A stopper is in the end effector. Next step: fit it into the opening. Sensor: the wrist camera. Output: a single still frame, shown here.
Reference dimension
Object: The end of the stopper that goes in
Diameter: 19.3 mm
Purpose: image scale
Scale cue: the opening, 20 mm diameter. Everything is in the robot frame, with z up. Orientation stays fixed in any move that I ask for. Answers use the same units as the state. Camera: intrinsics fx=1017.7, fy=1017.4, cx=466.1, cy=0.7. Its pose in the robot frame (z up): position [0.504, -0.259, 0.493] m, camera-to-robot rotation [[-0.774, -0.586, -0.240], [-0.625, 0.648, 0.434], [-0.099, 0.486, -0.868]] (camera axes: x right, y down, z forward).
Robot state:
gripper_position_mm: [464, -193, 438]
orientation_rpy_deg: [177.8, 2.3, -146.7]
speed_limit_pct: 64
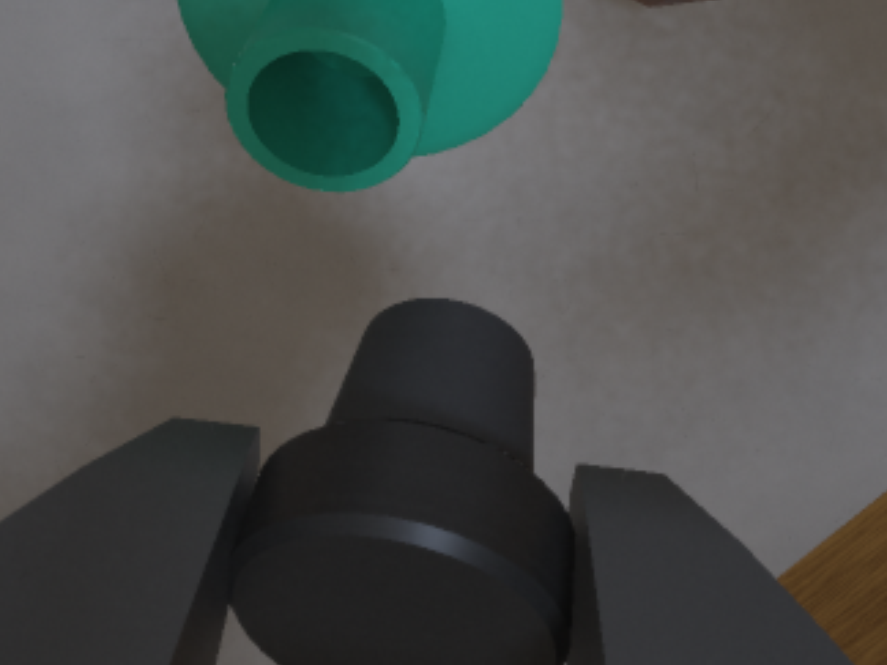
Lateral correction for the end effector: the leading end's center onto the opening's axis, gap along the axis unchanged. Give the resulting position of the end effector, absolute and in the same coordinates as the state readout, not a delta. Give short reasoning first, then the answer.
Now at [464, -193, 438]
Move by [17, 12, 0]
x: 464 + 17 = 481
y: -193 + 12 = -181
z: 438 + 0 = 438
So: [481, -181, 438]
